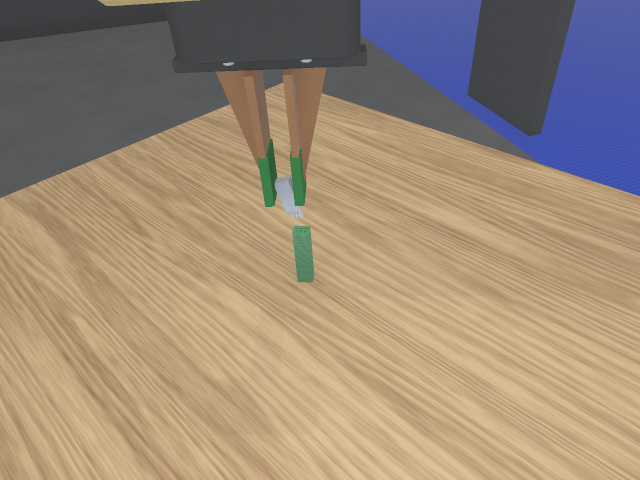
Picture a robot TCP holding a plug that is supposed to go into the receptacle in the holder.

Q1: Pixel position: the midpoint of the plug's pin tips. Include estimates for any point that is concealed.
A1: x=298, y=217

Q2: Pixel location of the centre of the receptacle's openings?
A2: x=301, y=229

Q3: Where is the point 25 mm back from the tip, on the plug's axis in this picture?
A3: x=282, y=181

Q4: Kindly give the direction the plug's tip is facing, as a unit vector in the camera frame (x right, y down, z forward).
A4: [0.32, 0.77, 0.55]

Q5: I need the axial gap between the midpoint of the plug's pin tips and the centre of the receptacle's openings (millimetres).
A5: 11.1 mm

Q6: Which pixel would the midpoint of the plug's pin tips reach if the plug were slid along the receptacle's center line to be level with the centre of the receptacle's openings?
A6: x=299, y=232

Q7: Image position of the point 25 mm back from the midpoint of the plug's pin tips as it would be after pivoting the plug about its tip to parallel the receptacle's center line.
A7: x=294, y=180

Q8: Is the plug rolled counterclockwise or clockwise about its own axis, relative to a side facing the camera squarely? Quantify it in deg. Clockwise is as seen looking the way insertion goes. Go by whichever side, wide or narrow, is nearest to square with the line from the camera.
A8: Hard to tell from this view: probably between 47.0° clockwise and 9.0° clockwise. A closer look or another angle would help.

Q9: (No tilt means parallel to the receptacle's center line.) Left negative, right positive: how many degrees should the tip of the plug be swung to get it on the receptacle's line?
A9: -15.2°

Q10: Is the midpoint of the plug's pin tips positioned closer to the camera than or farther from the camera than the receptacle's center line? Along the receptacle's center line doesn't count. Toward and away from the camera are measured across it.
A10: Closer

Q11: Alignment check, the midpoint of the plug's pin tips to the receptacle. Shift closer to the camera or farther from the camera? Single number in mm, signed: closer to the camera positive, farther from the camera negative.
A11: -2.9

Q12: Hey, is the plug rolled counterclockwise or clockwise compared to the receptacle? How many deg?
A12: Unclear from this view: somewhere between 28.0° clockwise and 9.0° counterclockwise. A closer look or another angle would help.

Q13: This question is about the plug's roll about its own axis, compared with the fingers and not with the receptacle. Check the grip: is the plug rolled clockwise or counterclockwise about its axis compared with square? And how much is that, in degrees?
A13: Hard to tell from this view: probably between 31.0° clockwise and 6.0° counterclockwise. A closer look or another angle would help.

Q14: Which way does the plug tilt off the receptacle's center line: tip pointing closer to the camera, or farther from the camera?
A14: Closer
